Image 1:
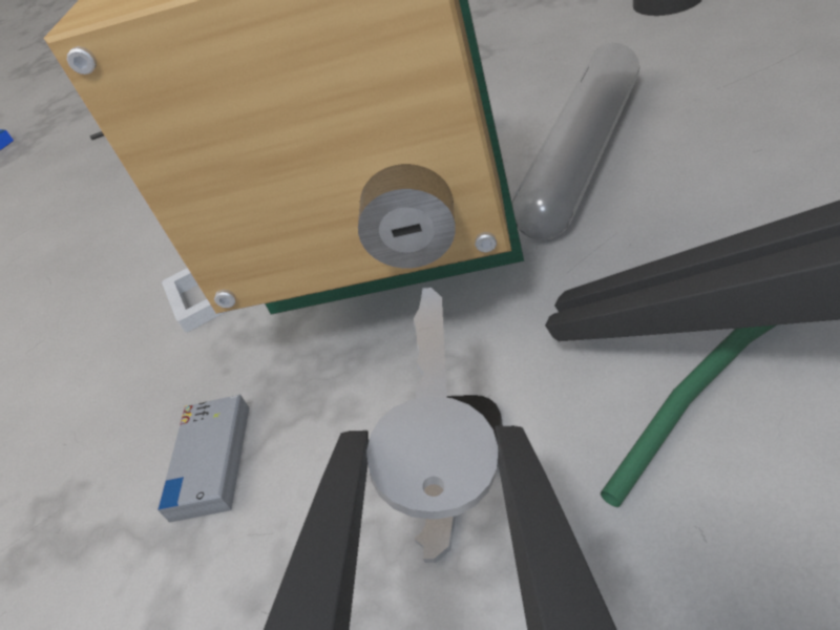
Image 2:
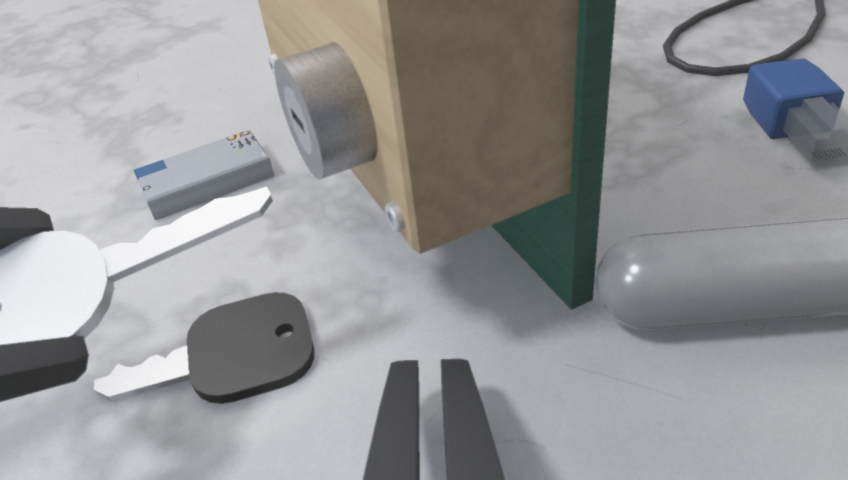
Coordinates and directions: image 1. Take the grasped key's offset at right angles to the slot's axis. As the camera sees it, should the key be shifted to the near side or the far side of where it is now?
the near side
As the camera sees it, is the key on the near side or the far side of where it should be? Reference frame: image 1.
the far side
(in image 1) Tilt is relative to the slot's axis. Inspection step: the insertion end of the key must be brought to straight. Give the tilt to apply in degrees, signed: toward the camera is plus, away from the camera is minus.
-6°
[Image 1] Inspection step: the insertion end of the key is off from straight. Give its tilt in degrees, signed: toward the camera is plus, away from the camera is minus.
6°
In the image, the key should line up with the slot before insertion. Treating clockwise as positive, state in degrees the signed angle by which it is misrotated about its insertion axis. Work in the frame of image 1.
+13°
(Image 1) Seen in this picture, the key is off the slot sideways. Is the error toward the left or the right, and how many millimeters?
Toward the right, 4.4 mm
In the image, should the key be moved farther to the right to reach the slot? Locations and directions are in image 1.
No
